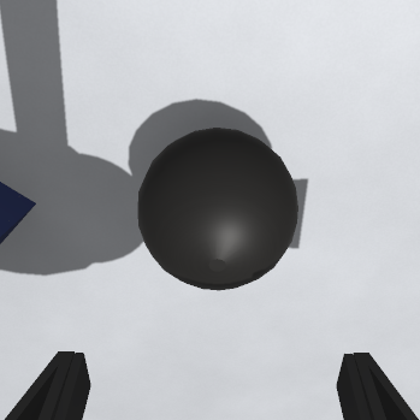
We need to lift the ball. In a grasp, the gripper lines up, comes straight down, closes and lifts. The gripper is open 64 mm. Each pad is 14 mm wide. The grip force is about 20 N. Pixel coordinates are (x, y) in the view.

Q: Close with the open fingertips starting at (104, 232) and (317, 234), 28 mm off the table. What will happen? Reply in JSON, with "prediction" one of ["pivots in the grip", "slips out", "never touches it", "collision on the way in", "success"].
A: {"prediction": "success"}
